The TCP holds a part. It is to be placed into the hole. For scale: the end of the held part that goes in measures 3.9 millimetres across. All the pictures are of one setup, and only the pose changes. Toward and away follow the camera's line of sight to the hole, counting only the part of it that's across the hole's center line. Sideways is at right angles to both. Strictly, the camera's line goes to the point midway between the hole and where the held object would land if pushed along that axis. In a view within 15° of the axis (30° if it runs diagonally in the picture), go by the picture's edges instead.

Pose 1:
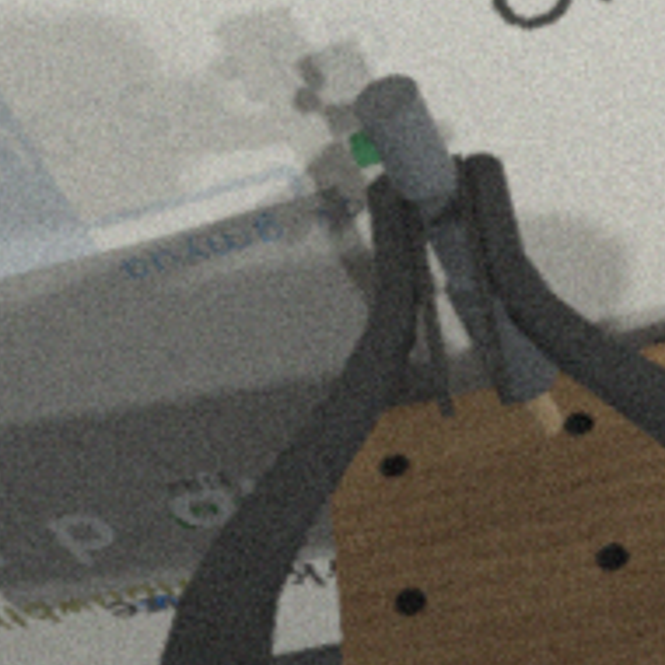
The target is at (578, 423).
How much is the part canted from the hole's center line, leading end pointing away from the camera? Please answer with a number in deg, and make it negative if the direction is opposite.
1

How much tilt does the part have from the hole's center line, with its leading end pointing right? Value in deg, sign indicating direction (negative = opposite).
7

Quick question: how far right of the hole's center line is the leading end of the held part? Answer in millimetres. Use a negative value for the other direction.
-3.8

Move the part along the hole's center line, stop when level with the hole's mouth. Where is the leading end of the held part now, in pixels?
(553, 432)

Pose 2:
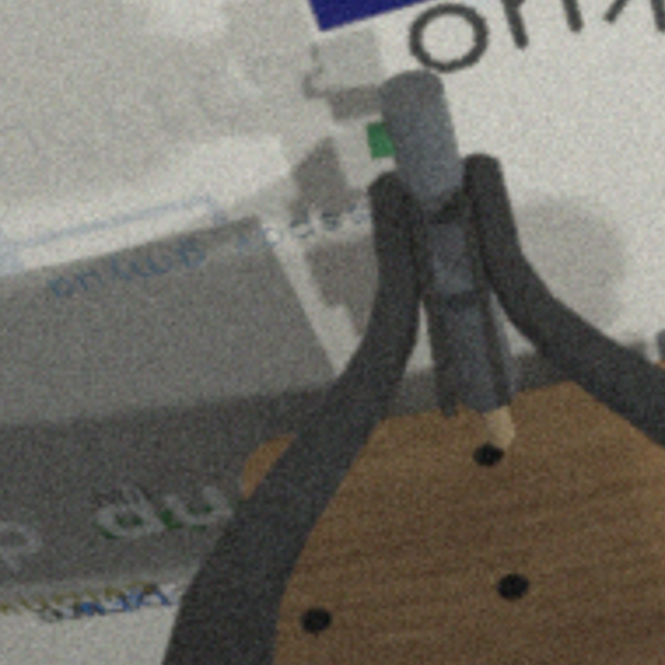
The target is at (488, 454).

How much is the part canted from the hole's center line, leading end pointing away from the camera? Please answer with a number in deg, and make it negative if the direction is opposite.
1

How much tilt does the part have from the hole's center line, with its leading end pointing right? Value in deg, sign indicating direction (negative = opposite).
1

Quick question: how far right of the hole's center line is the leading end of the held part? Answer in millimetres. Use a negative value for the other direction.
2.3

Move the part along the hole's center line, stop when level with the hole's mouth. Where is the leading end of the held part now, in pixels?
(507, 463)

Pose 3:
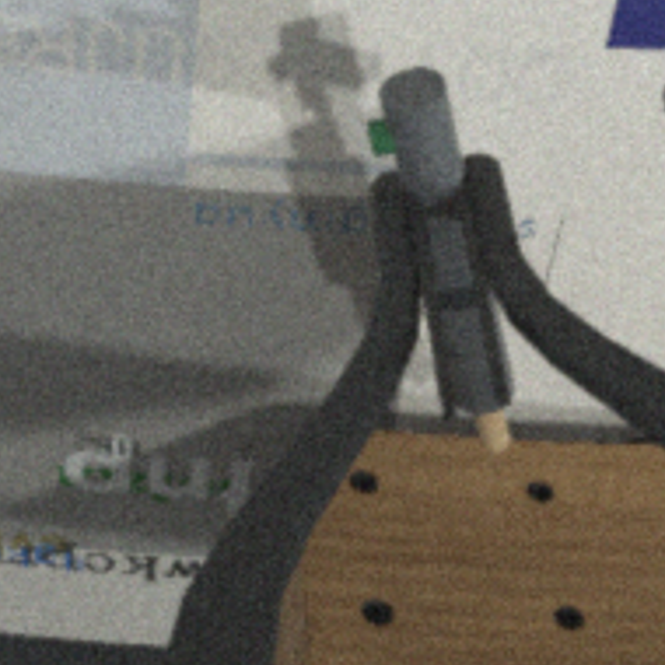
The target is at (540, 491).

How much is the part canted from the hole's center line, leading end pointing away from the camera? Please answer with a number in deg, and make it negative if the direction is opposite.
14

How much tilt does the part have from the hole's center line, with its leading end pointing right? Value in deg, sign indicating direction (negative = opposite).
20

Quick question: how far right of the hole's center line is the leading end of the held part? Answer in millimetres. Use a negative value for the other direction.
-8.4

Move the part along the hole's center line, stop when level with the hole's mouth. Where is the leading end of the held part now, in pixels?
(476, 495)

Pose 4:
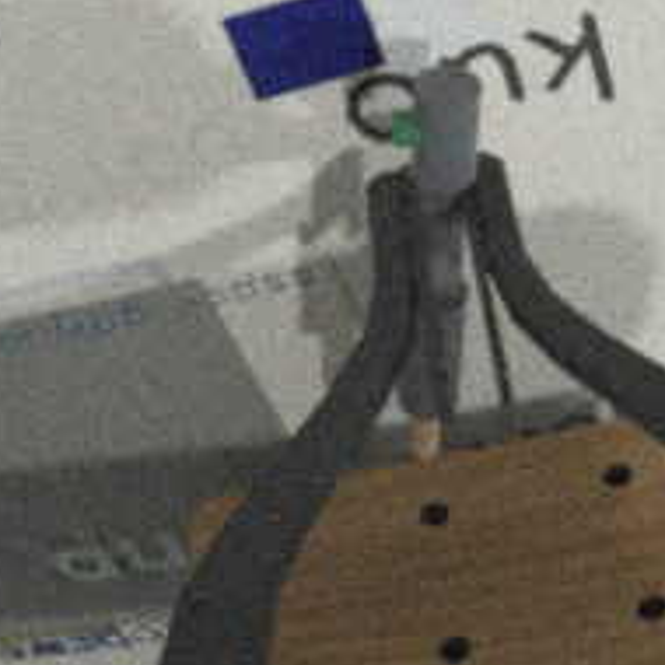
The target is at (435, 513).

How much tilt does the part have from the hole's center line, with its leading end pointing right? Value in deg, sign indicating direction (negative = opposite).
-12

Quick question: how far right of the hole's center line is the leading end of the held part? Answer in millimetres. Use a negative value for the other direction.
0.9

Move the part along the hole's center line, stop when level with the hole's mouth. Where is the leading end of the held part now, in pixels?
(435, 495)

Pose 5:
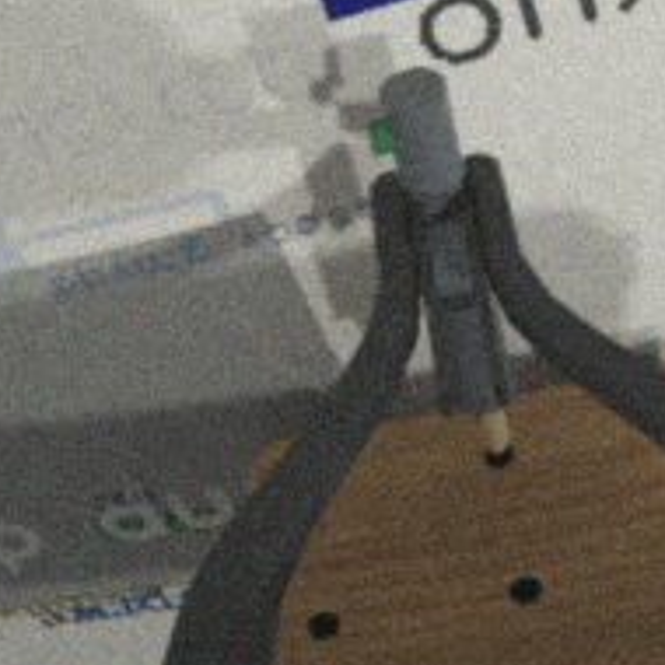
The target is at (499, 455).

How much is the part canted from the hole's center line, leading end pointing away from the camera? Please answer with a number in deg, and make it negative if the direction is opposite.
0

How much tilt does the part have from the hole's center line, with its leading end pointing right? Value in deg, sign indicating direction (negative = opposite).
0

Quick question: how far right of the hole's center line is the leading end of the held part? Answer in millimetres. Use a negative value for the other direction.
0.0

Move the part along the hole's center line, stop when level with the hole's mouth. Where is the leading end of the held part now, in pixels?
(499, 455)

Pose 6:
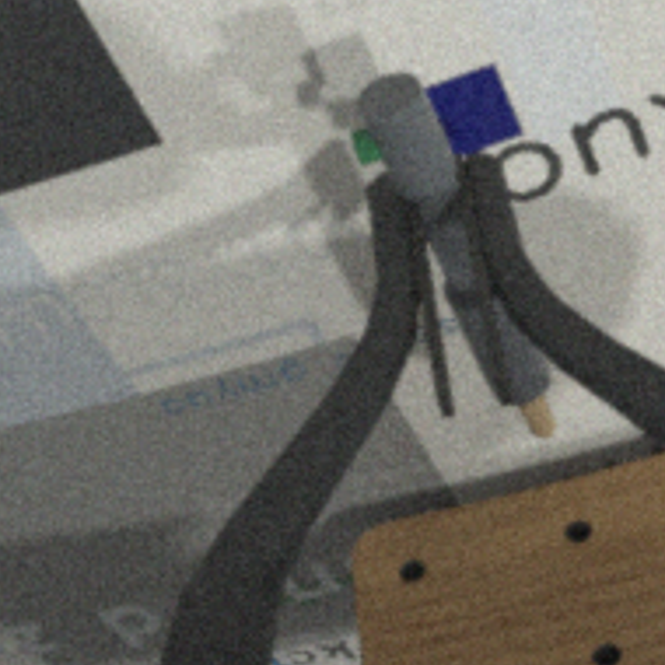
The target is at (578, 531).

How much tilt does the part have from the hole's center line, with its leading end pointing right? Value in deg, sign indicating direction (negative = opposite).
4

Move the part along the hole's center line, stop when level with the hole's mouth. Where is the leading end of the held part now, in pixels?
(579, 537)

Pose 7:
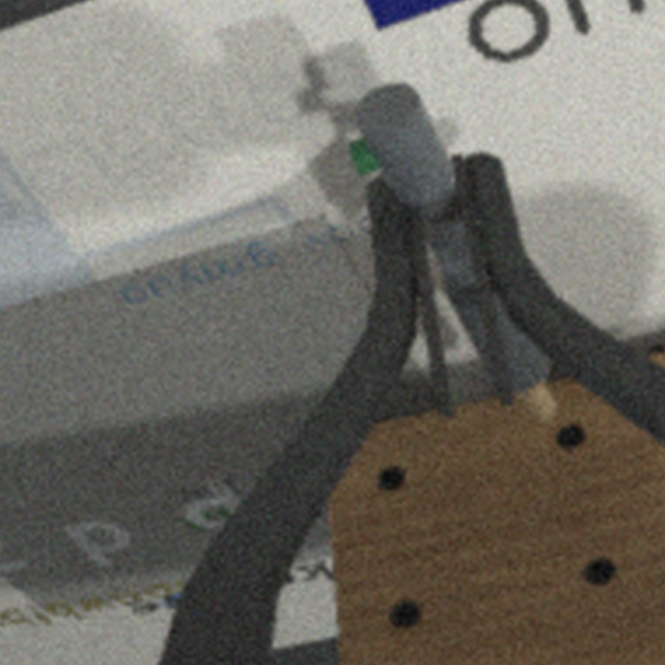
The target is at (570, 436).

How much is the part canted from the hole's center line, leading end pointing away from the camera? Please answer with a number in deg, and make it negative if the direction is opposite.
2

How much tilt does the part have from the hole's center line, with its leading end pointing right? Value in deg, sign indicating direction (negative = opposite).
5

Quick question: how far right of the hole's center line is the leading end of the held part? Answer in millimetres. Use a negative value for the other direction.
-2.4

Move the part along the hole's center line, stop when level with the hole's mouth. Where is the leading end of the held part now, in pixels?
(551, 432)

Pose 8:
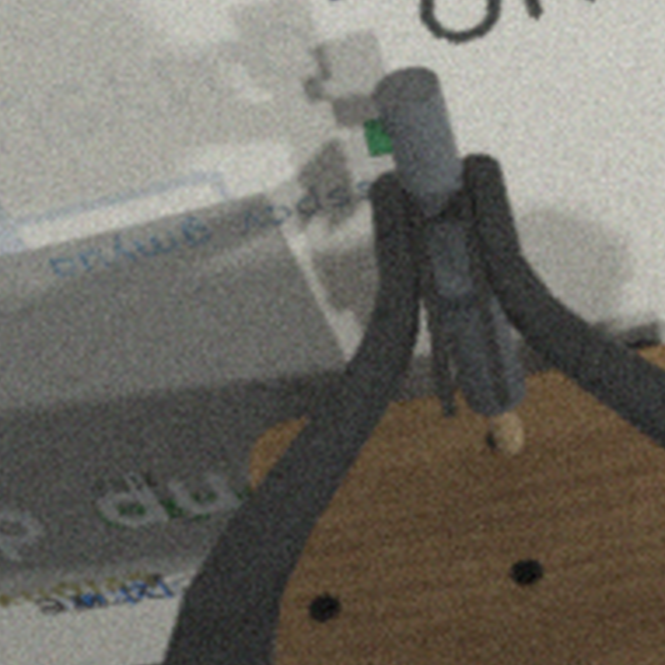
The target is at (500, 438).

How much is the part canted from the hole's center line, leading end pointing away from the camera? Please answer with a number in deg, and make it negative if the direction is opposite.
-1

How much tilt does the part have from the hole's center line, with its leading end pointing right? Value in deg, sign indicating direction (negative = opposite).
2

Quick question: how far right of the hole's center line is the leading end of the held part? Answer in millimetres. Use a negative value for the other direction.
1.3

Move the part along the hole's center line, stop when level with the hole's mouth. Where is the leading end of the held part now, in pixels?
(512, 449)
